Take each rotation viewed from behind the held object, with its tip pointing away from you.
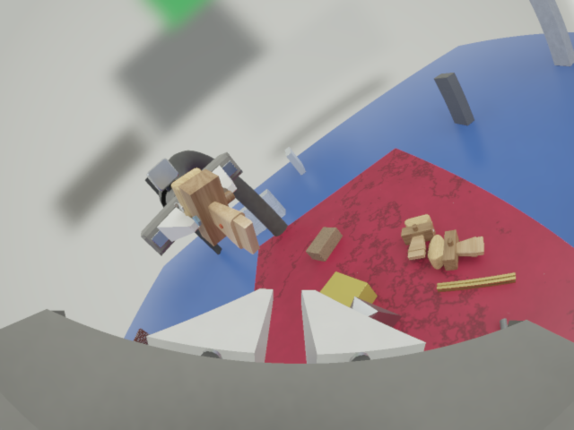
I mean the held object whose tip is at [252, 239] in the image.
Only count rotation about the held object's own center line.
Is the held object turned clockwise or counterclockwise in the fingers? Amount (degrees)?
Counterclockwise, 12 deg
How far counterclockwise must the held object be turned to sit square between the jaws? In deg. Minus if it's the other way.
-12
